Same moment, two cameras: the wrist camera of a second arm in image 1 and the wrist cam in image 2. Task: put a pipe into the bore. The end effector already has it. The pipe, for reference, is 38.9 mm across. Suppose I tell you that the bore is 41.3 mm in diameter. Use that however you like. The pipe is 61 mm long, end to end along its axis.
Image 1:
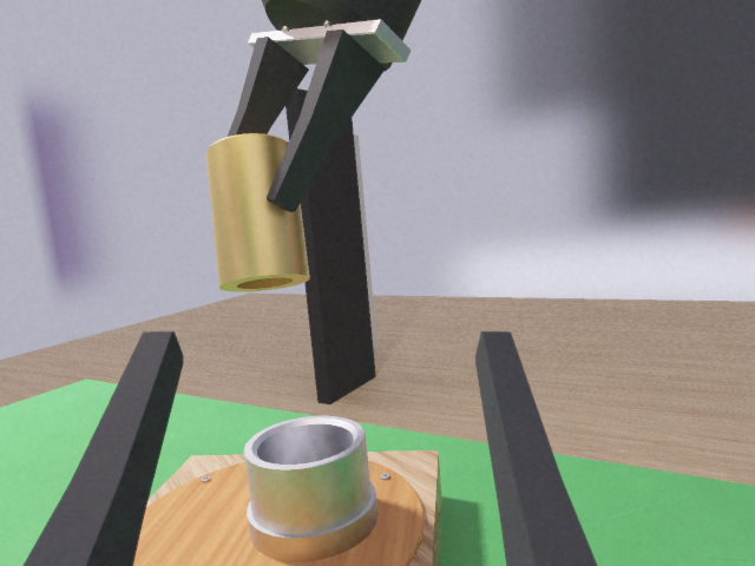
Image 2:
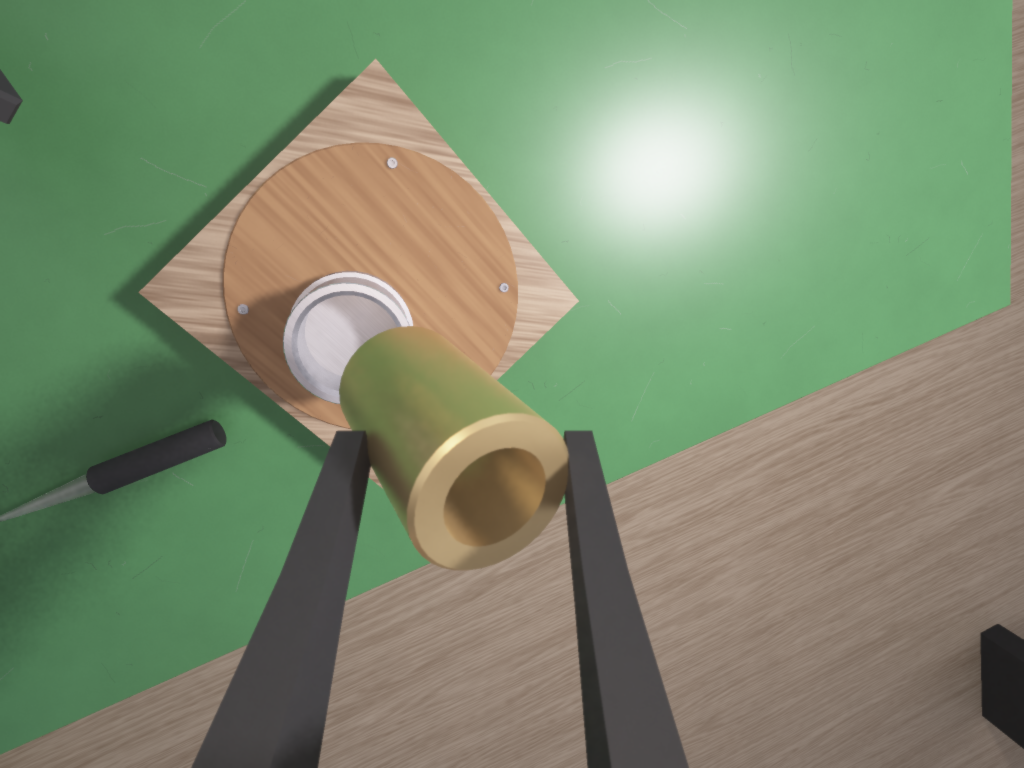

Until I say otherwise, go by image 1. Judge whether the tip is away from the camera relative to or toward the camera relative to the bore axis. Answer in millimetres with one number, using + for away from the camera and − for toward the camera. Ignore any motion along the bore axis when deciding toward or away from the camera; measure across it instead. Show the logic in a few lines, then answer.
Image 1: tip at [265, 283], bore at [305, 439]
Image 2: tip at [404, 387], bore at [350, 346]
Let g be the gap along the axis, d the offset away from image 1's camera, and s the offset to the right in image 1
s ≈ -9.2 mm
In image 1 it looks 67.6 mm out along the axis: 0.92 g + 0.4 d + 0.01 s = 67.6
In image 2 it looks 18.1 mm across the axis (right is positive): 0.98 d - 0.22 s = 18.1
Solving: g = 66.4 mm, d = 16.4 mm
Final answer: +16.4
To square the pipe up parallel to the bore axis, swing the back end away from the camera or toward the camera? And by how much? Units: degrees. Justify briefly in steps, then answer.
If it were straight, the pipe would be seen about 83° from end-on
It's seen about 100° from end-on
Its back end leans 100 - 83 = 17° away from the camera, so its tip points toward the camera
Final answer: toward, 17°
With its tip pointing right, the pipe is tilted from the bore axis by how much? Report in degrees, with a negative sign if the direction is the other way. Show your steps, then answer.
Tip at [265, 283]
50 mm back along its center line: [252, 174]
If it were straight, that would be at [251, 167]
The difference has a component of 0.1 px right
At about 2.34 px/mm, that's 0.1 / 2.34 = 0.0 mm
Its back end leans asin(0.0 / 50) = 0° that way
Final answer: 0
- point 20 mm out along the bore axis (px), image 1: [300, 394]
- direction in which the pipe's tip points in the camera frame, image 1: [0.14, 0.98, -0.15]
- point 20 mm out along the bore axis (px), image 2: [347, 356]
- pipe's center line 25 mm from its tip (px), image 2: [434, 423]
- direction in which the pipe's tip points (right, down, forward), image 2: [-0.48, -0.38, 0.79]
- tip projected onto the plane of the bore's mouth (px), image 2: [396, 343]
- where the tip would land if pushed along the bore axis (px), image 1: [282, 427]
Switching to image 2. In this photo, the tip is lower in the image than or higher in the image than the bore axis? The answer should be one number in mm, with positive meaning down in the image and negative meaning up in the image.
-0.1
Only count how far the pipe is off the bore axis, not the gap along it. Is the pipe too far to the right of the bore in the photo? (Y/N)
Y
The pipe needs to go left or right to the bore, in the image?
Left
